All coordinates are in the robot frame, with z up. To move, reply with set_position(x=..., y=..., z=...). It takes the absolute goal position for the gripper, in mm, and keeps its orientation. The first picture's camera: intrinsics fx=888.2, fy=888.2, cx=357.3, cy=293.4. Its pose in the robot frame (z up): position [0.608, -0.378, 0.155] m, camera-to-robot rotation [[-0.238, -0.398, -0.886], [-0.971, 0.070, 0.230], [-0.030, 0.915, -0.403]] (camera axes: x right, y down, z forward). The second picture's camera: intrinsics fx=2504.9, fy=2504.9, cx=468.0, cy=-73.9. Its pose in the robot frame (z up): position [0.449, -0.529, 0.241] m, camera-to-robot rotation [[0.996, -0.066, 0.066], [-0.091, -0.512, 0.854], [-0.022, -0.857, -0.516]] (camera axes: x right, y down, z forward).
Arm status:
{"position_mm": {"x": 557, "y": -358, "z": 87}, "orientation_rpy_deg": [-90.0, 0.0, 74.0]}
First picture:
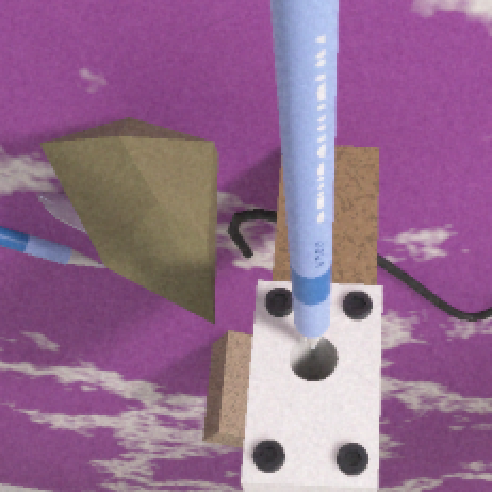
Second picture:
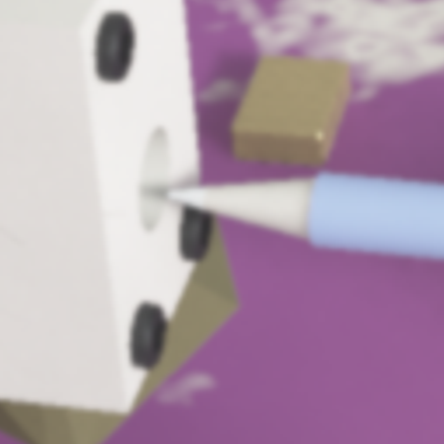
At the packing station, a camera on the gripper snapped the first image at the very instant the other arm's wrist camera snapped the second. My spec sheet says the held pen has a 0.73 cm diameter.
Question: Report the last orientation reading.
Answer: [-90.0, 0.0, 74.0]
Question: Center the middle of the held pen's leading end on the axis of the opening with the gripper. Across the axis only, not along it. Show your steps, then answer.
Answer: Now at {"x": 557, "y": -358, "z": 87}
Move by {"x": 0, "y": 0, "z": 2}
x: 557 + 0 = 557
y: -358 + 0 = -358
z: 87 + 2 = 89
=> set_position(x=557, y=-358, z=89)
